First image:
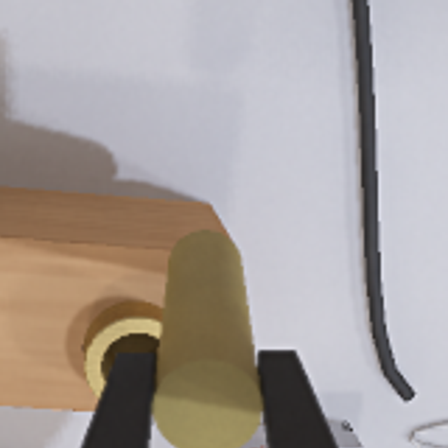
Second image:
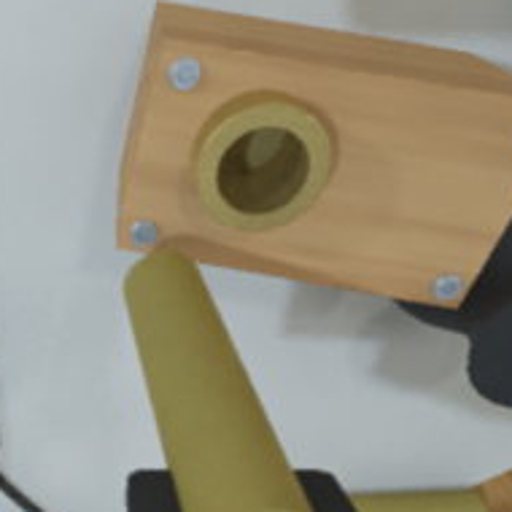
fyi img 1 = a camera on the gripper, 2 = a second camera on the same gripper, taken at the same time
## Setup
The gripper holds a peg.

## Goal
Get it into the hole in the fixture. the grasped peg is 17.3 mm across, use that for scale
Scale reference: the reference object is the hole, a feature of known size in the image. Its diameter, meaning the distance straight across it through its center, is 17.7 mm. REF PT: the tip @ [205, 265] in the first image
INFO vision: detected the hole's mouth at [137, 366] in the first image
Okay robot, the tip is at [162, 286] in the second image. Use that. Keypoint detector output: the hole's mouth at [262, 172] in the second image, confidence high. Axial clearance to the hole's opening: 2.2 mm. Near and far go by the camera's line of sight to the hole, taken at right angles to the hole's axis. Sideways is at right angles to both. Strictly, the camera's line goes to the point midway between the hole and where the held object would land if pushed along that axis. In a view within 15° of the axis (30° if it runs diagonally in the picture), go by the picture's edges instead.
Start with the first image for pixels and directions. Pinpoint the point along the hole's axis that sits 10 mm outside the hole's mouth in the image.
[140, 383]

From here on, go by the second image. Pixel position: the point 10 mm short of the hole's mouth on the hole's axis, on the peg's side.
[270, 190]

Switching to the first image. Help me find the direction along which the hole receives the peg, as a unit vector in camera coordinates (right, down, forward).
[-0.14, -0.21, 0.97]

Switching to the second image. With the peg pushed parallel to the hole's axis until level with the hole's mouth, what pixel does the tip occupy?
[161, 281]

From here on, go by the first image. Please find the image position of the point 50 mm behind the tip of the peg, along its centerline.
[206, 350]

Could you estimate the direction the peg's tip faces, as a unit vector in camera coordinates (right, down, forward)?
[-0.01, -0.21, 0.98]

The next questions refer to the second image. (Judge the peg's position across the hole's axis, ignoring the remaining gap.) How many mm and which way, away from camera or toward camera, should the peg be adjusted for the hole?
18.1 mm toward the camera.

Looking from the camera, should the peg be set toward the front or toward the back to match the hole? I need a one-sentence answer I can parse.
It should be set toward the front.

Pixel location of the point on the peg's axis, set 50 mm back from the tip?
[214, 435]

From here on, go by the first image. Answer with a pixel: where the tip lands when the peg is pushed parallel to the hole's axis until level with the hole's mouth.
[204, 262]
